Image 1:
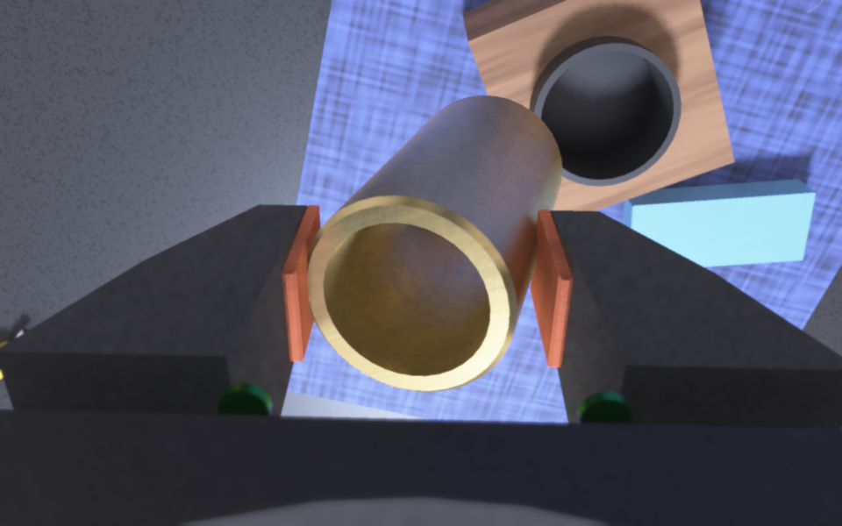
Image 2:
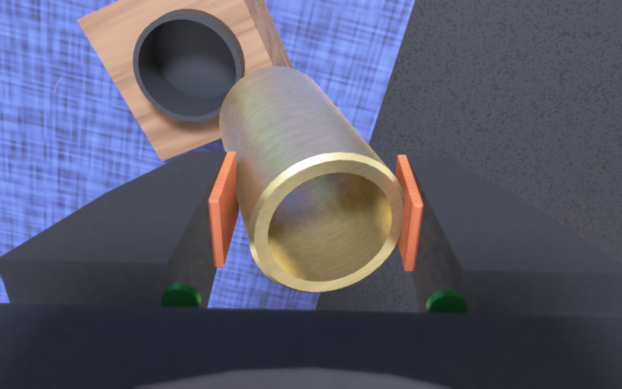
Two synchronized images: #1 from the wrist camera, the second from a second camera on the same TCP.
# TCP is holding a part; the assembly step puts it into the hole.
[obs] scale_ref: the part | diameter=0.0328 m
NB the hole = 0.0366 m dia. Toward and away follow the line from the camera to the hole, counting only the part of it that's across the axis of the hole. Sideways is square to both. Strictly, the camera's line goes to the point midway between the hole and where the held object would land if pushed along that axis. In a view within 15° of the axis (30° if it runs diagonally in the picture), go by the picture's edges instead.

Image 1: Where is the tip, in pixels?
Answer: (486, 170)
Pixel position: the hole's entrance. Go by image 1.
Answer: (606, 118)
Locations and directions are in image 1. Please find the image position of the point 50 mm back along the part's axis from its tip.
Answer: (422, 273)
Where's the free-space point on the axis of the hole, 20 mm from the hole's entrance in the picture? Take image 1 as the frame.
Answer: (623, 141)
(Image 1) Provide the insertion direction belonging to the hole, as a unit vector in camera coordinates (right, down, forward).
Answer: [0.02, -0.48, 0.88]
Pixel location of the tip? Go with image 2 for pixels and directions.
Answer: (275, 121)
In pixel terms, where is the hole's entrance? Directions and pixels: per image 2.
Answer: (187, 70)
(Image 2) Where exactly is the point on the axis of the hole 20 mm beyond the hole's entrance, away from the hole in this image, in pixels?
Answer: (174, 85)
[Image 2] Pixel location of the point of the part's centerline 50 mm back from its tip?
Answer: (318, 205)
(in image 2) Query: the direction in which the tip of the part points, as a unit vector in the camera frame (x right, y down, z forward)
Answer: [-0.24, -0.48, 0.84]
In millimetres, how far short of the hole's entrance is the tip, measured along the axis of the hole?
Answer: 47.4 mm
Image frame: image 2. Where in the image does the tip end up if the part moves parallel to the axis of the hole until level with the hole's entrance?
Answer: (285, 76)
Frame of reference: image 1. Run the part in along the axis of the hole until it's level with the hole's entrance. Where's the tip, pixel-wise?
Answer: (475, 109)
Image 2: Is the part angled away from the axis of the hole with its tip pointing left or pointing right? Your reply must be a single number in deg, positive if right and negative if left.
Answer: -13.6
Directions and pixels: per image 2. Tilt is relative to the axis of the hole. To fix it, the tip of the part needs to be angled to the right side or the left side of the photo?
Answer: It needs to be angled to the right side.
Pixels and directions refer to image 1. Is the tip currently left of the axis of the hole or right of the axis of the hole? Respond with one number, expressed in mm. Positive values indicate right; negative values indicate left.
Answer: -31.2
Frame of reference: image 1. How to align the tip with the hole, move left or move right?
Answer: right
